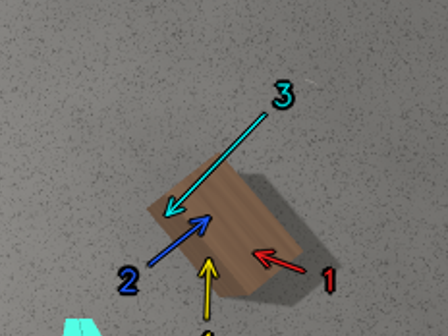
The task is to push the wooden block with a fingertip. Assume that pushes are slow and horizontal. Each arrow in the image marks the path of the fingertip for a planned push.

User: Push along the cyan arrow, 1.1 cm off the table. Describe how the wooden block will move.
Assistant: It slides, and turns counterclockwise by about 65° (seen from above).
